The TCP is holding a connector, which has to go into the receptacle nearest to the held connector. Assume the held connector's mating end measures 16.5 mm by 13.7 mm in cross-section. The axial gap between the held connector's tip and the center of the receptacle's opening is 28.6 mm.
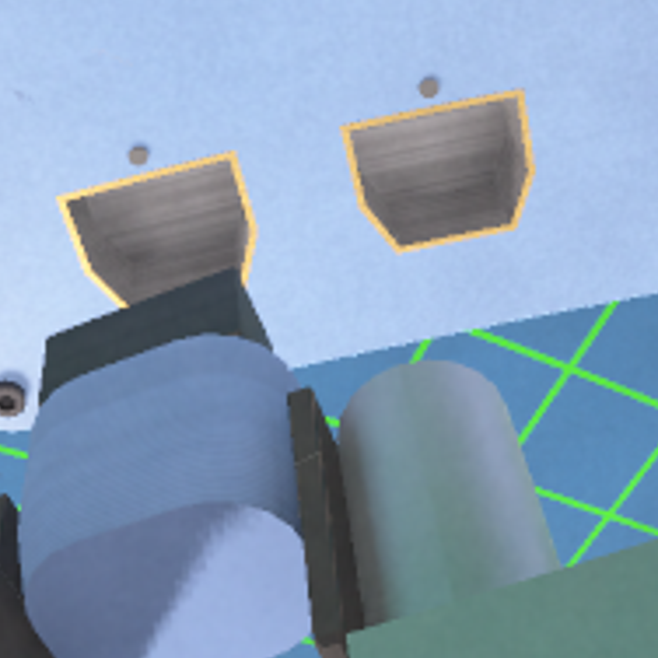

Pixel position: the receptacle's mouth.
[166, 239]
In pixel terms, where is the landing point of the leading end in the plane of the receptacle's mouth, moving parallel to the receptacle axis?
[172, 206]
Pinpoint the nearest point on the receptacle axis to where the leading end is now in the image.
[165, 401]
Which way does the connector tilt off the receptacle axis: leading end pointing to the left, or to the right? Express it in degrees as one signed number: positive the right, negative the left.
0
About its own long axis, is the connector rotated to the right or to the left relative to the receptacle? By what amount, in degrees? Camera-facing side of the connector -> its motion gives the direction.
8° left
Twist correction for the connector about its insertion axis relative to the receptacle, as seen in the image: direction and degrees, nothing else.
clockwise 8°
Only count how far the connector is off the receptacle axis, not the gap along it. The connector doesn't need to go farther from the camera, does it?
Yes, it does.
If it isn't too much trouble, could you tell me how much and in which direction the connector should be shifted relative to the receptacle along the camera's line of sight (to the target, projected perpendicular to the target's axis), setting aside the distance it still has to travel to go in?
3.8 mm away from the camera
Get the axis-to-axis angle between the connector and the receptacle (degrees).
0
